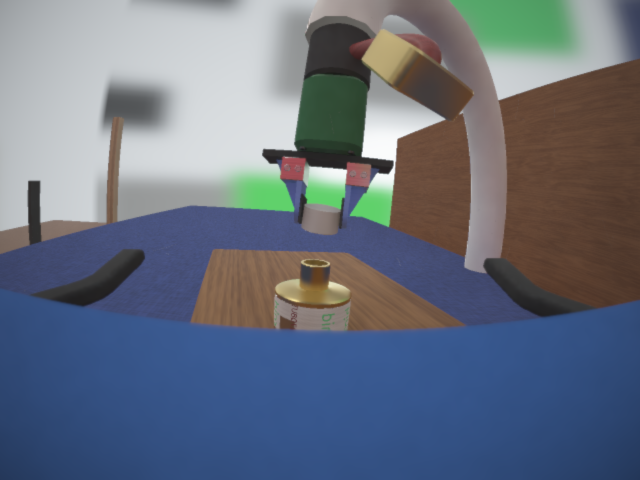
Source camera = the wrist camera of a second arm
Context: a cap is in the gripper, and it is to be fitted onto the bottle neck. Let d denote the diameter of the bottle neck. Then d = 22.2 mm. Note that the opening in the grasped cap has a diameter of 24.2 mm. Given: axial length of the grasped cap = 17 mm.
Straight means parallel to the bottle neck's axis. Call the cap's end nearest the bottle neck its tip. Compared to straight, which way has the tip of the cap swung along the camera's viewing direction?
Away from the camera
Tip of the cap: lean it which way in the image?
Right
